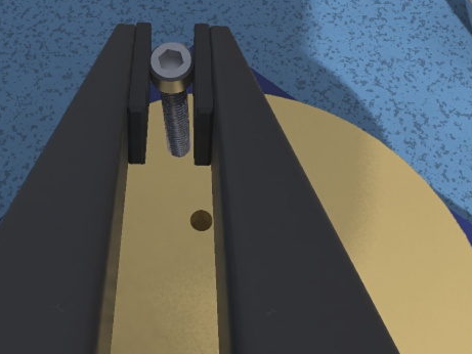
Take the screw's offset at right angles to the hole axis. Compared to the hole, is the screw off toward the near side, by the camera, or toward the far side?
Toward the near side, 1.5 mm.
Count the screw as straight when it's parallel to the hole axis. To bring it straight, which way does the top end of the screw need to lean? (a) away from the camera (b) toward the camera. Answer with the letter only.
a
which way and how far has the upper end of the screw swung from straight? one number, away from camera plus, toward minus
-5°
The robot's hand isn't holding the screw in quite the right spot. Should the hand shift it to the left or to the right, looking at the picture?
It should shift it to the right.
